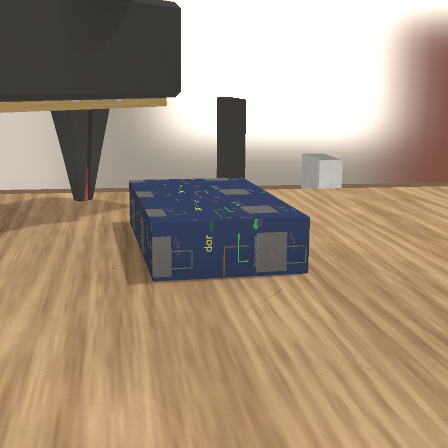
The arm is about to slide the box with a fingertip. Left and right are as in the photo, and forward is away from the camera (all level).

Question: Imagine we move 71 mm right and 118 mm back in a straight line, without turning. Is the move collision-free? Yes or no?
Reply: No
